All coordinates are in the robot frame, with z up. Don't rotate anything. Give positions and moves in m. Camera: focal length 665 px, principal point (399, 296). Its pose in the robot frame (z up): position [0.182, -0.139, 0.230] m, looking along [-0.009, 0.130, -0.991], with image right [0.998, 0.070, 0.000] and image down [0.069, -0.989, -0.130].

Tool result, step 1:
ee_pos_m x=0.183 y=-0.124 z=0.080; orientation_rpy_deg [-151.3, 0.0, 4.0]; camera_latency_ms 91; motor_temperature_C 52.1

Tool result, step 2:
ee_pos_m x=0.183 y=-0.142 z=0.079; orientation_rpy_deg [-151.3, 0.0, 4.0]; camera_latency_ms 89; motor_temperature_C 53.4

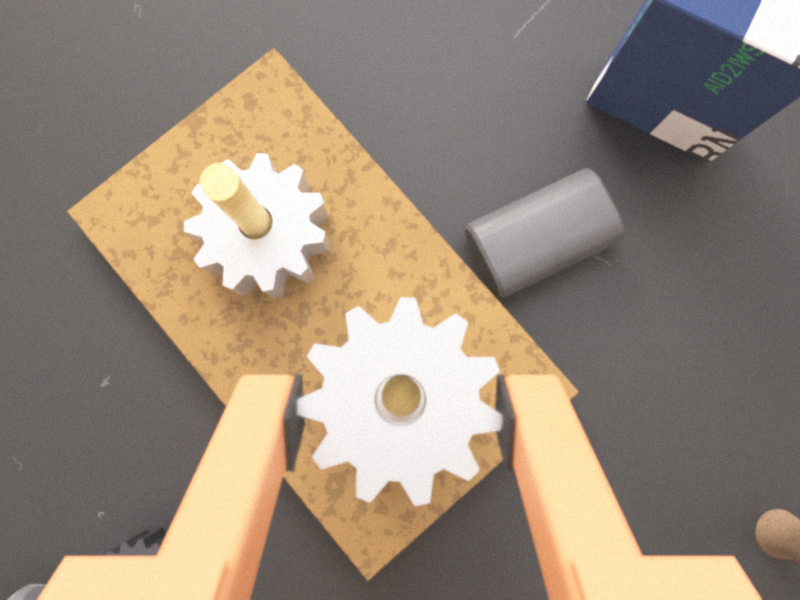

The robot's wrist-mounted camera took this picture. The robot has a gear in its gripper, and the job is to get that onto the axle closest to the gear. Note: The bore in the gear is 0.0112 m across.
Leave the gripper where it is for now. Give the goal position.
x=0.183 y=-0.142 z=0.079

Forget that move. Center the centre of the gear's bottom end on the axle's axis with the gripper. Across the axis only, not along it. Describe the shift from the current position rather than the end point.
x=0.000 y=0.001 z=0.000

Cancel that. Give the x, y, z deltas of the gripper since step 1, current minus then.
x=0.000 y=-0.018 z=-0.001
